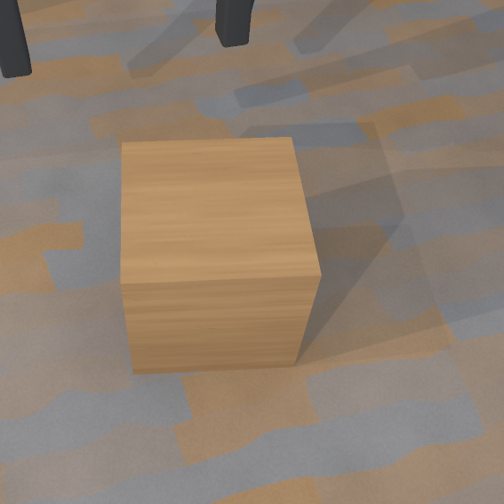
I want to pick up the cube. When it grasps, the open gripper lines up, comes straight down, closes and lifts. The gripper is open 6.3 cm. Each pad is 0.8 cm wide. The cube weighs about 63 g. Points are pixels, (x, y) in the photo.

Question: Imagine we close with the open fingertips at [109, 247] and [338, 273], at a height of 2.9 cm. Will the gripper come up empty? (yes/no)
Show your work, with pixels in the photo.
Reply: Way in: clear.
The fingers overlap it by 1.8 cm from their tips.
Width at the pads: 4.9 cm
Once gripped, the pads press on it about 10° from head-on.
Weight: about 63 g
Center of mass: [210, 258], 0.5 cm horizontally from the middle of where it's gripped
The pads can hold that.
Answer: no
